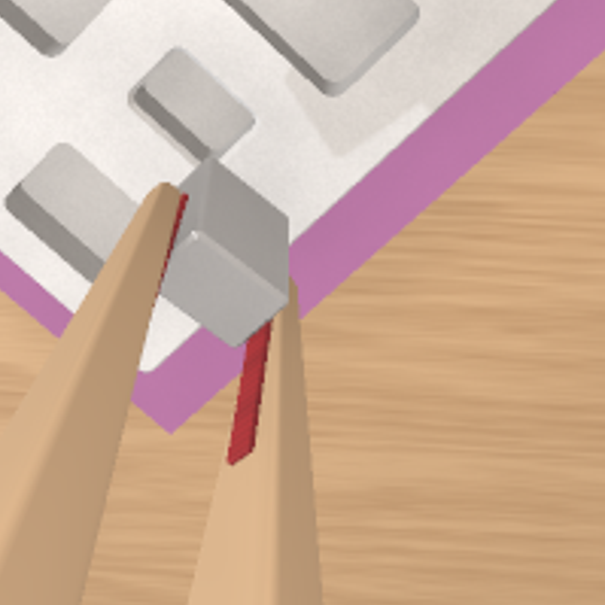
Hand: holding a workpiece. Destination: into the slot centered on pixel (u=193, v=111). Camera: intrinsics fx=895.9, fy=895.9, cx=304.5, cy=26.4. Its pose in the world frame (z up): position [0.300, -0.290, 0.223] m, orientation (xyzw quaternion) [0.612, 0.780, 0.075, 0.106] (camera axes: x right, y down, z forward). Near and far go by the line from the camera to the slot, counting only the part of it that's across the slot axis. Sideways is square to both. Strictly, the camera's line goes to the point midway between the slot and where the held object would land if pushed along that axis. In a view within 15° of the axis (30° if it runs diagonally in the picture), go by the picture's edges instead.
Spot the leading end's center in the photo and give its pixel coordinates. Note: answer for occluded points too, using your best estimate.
[227, 208]
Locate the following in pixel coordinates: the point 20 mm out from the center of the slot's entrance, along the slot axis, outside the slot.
[172, 148]
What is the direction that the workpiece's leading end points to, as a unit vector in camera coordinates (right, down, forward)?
[-0.01, -0.36, 0.93]
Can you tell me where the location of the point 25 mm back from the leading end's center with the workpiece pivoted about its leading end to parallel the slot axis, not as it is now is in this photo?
[203, 275]
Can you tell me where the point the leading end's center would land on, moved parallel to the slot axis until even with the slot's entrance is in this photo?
[238, 177]
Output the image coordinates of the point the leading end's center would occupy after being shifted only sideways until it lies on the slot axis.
[178, 137]
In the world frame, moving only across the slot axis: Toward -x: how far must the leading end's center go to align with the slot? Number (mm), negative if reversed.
+12
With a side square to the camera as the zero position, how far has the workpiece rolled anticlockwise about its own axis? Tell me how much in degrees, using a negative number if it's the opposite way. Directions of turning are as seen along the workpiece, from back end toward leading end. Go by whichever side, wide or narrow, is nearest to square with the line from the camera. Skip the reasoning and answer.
-35
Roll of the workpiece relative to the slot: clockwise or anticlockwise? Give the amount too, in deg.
0 deg
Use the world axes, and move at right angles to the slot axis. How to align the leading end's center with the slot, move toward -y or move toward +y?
-y
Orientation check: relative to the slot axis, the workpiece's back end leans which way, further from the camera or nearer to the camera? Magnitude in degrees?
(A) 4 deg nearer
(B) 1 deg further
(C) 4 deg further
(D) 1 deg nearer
C
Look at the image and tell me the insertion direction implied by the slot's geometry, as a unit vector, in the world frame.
[0.00, 0.00, -1.00]
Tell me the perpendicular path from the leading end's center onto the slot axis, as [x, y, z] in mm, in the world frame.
[-12.0, -12.1, 0.0]
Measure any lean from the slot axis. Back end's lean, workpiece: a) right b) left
a
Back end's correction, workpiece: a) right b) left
b
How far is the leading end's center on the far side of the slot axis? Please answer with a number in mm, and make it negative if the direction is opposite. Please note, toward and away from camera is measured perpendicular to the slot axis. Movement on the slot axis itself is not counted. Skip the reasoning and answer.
+9
